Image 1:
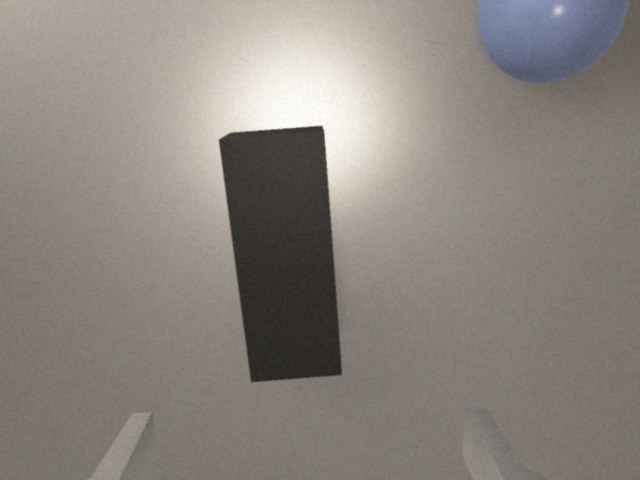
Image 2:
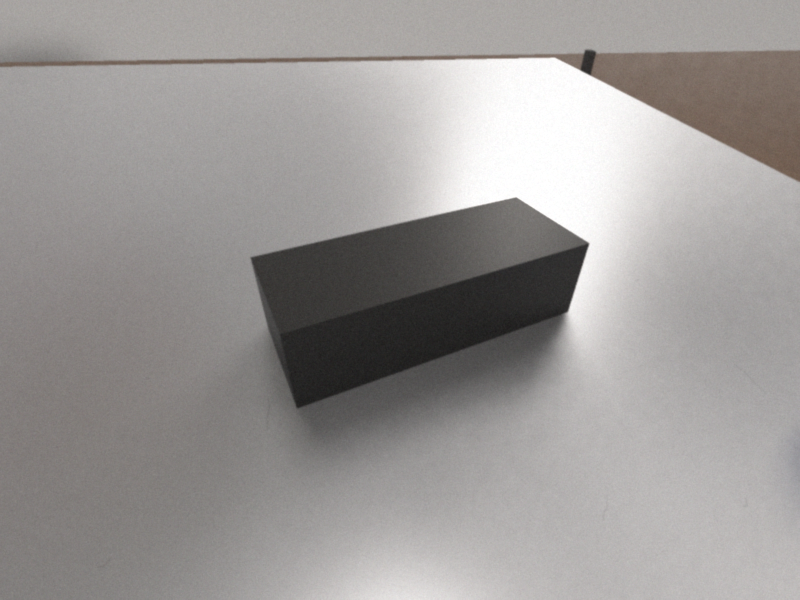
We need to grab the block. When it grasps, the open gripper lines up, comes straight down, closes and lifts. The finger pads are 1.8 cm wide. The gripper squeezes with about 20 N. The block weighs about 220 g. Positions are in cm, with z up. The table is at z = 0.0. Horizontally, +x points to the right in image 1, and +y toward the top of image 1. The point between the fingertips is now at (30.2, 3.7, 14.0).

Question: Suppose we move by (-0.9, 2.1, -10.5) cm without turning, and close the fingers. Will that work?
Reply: Yes

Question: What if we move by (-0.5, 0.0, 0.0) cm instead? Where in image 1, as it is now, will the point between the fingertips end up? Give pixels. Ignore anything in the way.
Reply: (294, 433)
